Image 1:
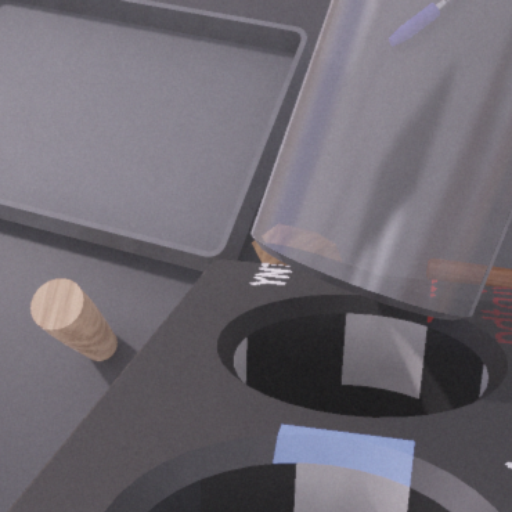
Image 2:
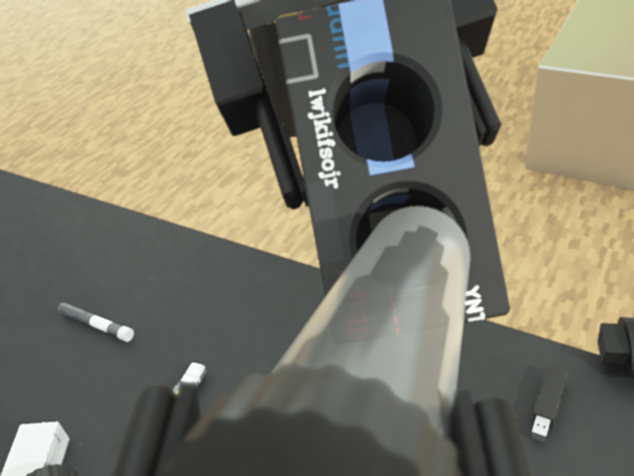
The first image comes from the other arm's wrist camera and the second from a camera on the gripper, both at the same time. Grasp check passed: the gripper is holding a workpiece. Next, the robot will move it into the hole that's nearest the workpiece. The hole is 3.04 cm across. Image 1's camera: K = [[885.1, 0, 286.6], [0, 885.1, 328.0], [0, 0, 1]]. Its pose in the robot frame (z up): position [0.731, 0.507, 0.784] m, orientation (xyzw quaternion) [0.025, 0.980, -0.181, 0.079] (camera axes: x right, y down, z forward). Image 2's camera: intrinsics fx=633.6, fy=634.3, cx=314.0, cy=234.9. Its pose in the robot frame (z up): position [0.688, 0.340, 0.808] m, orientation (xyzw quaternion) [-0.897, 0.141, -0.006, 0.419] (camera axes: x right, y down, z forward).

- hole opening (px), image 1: [361, 346]
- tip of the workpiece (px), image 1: [358, 279]
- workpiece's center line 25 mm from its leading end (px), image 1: [434, 79]
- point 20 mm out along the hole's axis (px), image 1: [374, 182]
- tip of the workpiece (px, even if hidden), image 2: [418, 255]
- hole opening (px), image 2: [408, 239]
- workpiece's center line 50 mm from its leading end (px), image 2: [392, 321]
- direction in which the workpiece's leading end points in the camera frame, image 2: [0.26, -0.25, 0.93]
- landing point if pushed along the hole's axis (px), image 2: [415, 255]
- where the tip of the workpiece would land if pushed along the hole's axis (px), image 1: [355, 329]
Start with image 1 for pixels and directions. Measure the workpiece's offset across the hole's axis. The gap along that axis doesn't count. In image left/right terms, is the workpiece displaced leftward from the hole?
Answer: Yes
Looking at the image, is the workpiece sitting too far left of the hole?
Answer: Yes
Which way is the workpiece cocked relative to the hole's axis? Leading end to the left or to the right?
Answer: left
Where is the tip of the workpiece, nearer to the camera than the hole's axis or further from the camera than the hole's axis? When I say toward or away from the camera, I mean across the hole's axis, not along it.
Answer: further
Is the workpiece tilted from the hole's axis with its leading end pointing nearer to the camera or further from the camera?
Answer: nearer
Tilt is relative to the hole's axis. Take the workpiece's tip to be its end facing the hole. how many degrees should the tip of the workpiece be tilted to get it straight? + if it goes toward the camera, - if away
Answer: -13°
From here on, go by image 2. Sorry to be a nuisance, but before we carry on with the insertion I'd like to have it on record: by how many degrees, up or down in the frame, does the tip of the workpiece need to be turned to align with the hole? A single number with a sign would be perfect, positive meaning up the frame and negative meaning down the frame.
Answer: -16°
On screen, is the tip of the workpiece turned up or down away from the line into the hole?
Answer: up
